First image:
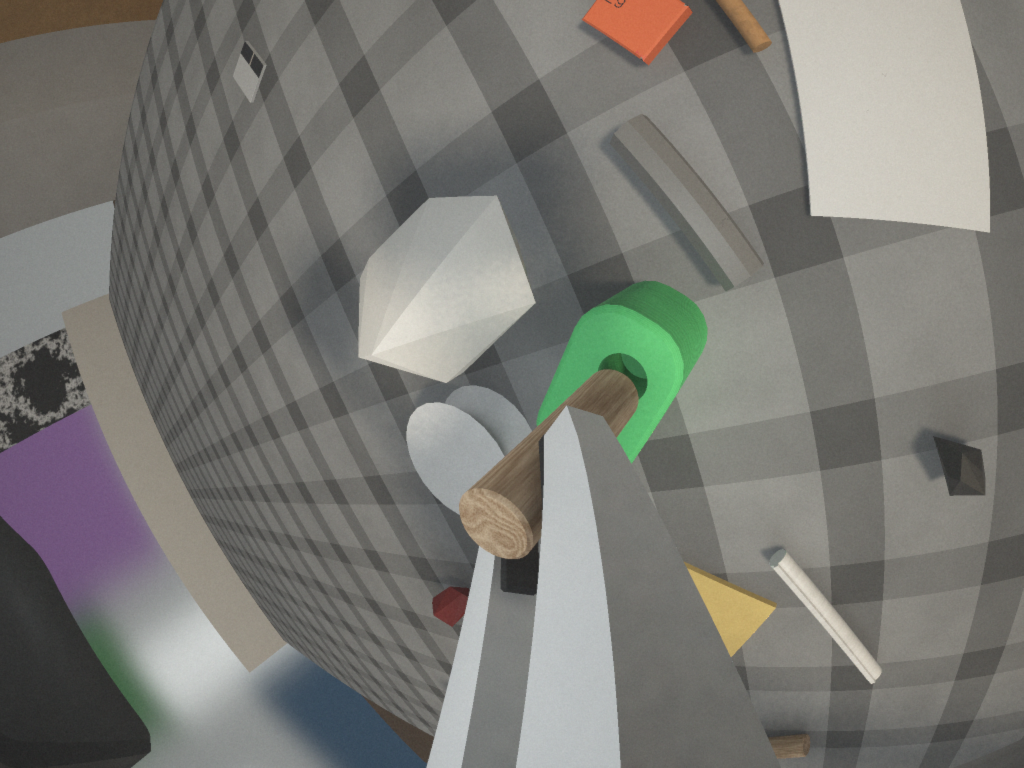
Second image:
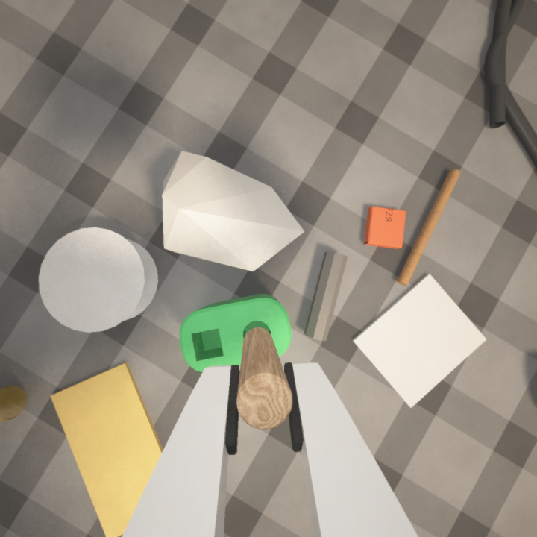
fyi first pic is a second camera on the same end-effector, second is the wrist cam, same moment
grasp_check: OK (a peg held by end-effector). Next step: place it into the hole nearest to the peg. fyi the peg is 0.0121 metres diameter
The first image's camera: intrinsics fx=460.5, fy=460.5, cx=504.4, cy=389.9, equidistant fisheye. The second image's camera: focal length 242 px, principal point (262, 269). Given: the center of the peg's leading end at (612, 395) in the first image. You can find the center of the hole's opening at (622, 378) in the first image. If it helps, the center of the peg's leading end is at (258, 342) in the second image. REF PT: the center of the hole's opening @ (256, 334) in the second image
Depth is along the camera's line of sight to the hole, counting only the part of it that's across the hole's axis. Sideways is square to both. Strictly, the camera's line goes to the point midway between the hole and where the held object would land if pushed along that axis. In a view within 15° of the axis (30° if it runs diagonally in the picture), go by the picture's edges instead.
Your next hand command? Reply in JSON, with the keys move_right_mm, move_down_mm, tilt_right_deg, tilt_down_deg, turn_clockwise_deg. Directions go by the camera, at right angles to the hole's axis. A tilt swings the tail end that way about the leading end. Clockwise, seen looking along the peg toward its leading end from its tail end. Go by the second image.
{"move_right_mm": -0.5, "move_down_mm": -1.0, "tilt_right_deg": -2, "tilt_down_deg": -1, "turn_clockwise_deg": 0}
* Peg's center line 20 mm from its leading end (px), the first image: (573, 439)
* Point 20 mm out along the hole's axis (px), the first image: (585, 416)
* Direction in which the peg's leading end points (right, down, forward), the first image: [0.53, -0.38, 0.76]
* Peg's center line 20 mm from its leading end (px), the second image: (260, 359)
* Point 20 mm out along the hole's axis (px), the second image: (256, 347)
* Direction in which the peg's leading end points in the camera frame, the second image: [-0.05, 0.02, 1.00]
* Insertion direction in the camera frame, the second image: [-0.02, 0.04, 1.00]
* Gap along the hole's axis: 8.7 mm
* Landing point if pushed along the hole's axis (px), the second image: (258, 337)
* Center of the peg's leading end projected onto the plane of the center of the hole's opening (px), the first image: (626, 380)
